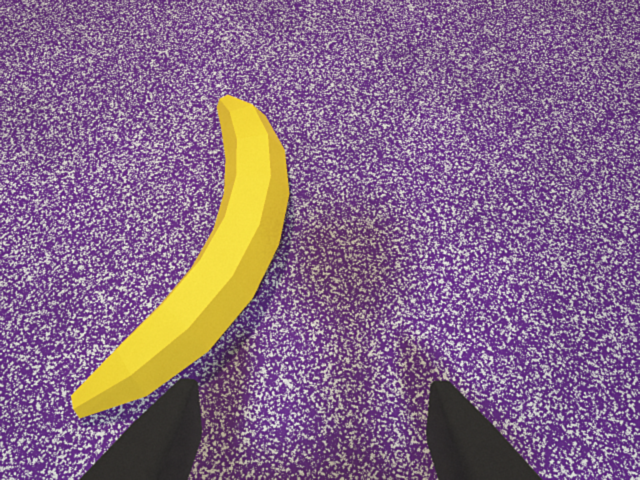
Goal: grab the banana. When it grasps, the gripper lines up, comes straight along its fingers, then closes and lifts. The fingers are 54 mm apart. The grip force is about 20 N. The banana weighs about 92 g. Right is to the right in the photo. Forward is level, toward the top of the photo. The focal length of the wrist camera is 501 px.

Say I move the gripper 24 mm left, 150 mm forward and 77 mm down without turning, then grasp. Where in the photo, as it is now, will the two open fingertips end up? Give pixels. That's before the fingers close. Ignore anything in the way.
(218, 143) and (321, 144)

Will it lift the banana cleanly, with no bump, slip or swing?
Yes

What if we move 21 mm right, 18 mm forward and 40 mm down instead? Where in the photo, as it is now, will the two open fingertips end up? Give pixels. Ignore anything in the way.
(297, 378) and (463, 379)
